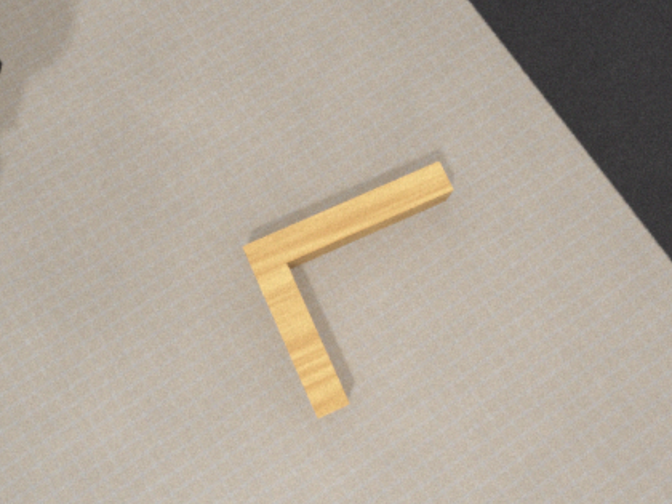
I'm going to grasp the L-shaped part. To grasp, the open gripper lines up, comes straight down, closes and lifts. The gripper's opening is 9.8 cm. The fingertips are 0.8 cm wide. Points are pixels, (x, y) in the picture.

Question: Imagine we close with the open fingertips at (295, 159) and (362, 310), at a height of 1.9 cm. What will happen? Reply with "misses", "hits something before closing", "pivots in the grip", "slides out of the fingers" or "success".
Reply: success
